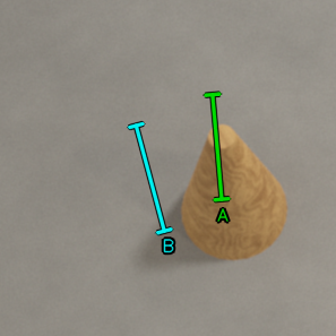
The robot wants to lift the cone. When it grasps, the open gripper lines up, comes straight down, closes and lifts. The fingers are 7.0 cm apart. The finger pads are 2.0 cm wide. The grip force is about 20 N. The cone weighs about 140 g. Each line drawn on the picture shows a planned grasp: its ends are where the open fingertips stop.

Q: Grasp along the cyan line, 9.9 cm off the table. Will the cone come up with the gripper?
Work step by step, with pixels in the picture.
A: Open fingertips: (136, 125) and (164, 231)
Way in: clear.
Between the pads: nothing. They close 2.4 cm to the side of it.
Answer: No
